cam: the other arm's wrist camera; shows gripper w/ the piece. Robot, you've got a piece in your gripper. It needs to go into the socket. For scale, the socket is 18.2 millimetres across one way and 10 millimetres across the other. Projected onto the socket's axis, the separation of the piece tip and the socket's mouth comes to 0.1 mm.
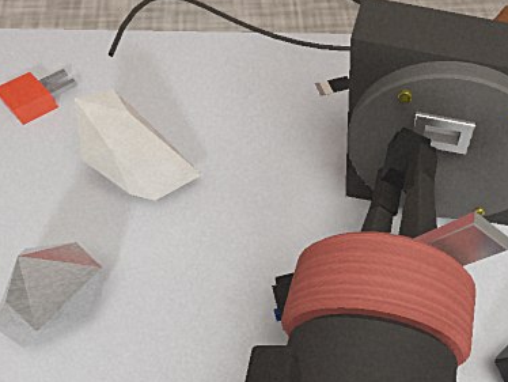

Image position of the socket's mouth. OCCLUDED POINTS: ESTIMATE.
(441, 135)
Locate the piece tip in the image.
(413, 137)
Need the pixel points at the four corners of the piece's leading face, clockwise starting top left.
(403, 126), (430, 139), (423, 147), (397, 136)
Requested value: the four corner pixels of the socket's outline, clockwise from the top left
(425, 125), (461, 131), (457, 145), (422, 139)
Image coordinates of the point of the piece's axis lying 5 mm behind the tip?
(412, 144)
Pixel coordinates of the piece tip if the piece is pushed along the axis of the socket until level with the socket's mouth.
(413, 137)
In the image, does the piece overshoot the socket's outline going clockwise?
Yes.
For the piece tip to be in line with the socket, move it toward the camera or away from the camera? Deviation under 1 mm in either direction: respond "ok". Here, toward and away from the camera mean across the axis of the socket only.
toward
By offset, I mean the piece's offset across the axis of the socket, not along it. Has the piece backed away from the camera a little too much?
Yes
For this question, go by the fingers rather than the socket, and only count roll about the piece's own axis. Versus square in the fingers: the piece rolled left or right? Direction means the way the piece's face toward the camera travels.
left
